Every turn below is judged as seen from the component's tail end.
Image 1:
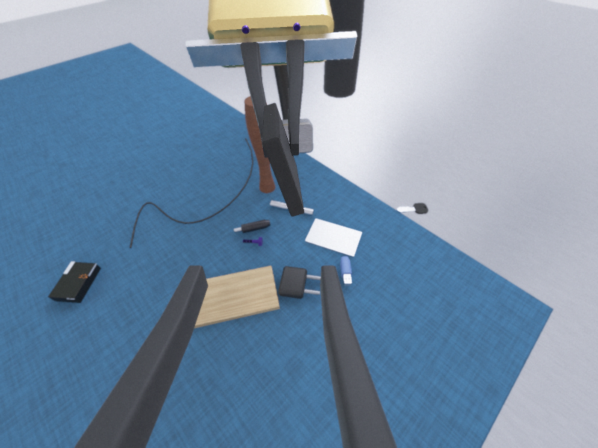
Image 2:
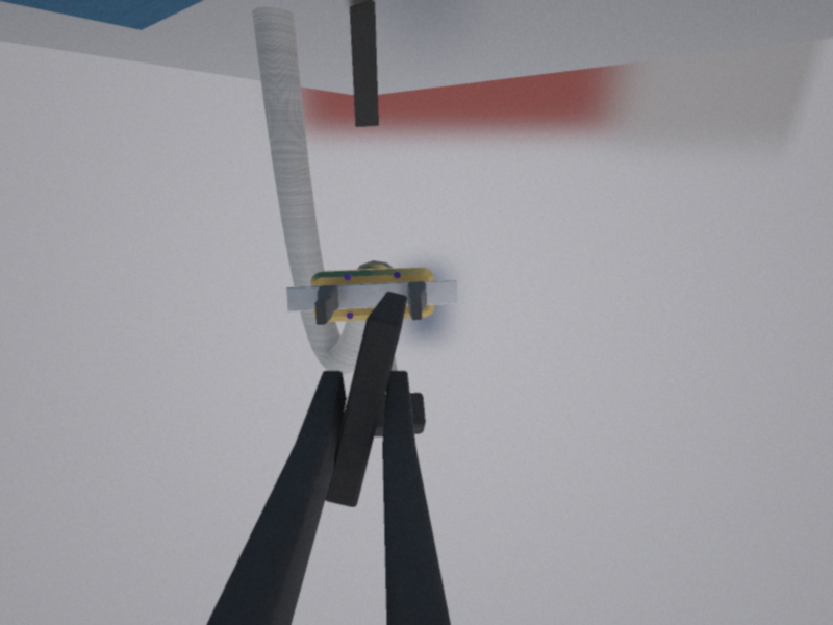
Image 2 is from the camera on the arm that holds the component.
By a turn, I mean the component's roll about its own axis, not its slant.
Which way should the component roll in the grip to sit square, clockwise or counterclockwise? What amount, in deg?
14° counterclockwise
